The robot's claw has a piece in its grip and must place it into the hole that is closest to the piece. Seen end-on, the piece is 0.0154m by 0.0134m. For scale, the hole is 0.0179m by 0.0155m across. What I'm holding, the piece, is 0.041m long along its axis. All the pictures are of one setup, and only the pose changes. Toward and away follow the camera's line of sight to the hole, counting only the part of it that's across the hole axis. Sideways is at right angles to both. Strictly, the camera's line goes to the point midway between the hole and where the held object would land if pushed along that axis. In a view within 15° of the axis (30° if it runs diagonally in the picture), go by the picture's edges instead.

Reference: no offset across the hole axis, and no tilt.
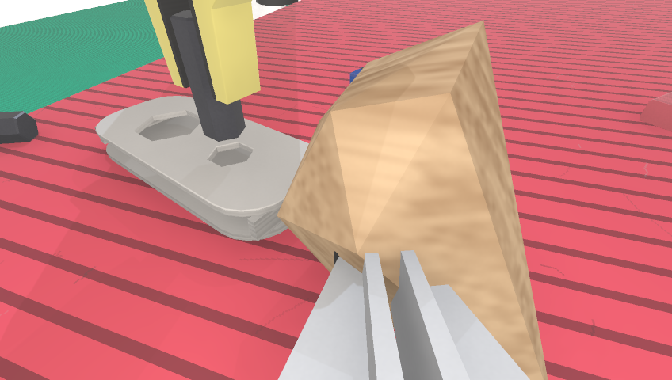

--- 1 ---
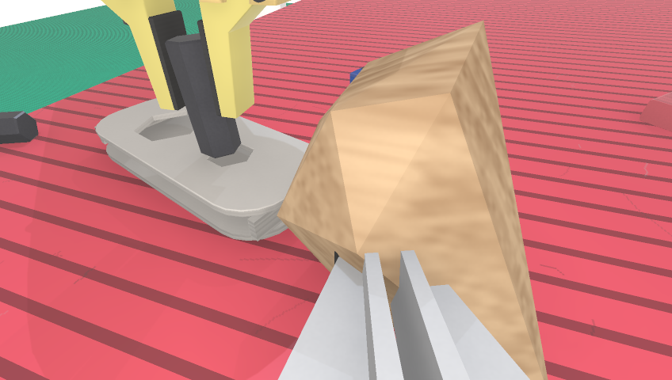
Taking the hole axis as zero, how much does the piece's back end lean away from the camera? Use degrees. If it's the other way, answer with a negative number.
+4

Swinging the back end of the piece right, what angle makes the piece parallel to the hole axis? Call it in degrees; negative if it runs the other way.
+1
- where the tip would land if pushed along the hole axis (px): [223, 154]

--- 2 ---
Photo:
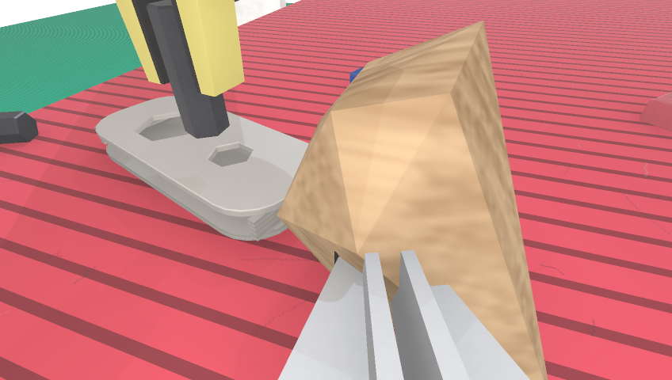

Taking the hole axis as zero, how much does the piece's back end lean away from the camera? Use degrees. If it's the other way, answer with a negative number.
+1

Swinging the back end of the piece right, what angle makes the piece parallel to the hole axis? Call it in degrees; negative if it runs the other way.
0
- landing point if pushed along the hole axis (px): [216, 159]

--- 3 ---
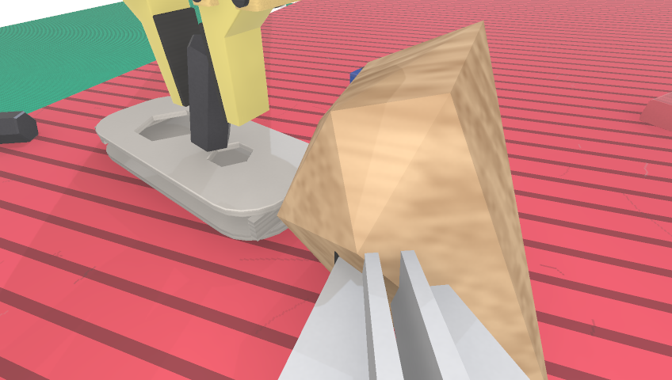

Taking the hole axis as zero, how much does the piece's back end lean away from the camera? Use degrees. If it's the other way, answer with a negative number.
-18

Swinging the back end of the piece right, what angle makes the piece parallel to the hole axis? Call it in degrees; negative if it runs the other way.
-12
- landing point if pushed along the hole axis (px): [213, 148]
